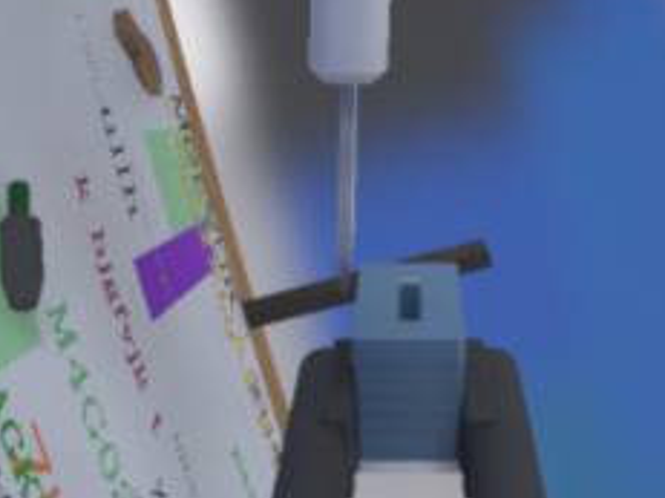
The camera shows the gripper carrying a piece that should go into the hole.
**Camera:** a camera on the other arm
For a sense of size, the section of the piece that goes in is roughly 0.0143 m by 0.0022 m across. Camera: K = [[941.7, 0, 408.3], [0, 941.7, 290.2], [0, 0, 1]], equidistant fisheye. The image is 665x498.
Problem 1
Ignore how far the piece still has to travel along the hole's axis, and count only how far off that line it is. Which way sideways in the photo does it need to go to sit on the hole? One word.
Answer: right

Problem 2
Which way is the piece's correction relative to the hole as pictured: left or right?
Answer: Right

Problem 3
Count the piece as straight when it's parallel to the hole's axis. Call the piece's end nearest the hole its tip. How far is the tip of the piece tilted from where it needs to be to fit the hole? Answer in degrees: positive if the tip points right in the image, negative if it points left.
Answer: -3°

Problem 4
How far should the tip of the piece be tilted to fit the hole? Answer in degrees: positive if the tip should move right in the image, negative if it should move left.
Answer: +3°

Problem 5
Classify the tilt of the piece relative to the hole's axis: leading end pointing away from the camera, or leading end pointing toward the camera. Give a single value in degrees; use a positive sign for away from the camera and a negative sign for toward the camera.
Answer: 0

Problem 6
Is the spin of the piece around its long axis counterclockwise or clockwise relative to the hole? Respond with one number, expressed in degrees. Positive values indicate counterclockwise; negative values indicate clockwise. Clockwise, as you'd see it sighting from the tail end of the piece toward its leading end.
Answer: 1

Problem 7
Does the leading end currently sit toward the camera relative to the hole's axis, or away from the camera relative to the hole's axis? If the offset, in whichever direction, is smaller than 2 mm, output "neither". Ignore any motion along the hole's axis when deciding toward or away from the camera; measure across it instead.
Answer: neither

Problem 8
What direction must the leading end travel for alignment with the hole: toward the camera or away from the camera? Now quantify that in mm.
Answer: toward, 1.1 mm
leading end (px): (344, 288)
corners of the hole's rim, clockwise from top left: (399, 279), (418, 279), (418, 318), (398, 318)
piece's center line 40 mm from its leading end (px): (349, 65)
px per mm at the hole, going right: 5.6
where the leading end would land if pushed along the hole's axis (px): (345, 296)
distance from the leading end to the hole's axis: 11.4 mm
